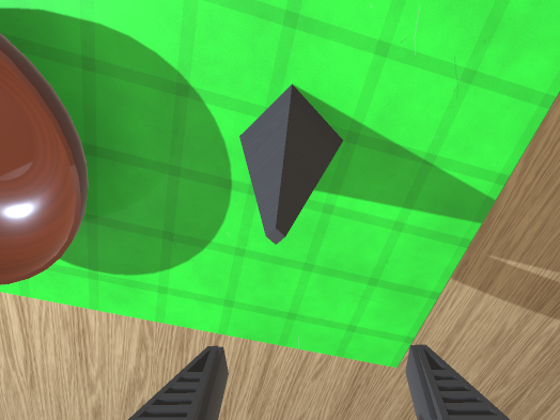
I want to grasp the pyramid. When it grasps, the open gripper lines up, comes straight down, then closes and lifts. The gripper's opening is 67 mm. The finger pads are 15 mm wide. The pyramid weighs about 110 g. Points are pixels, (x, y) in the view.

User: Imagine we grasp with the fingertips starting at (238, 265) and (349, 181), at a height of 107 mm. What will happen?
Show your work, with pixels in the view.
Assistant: Way in: clear.
The fingers overlap it by 18 mm from their tips.
Width at the pads: 11 mm
Once gripped, the pads press on it about 10° from head-on.
Weight: about 110 g
Center of mass: (288, 156), 3 mm horizontally from the middle of where it's gripped
The pads can hold that.
Answer: It's held firmly, and lifts cleanly.
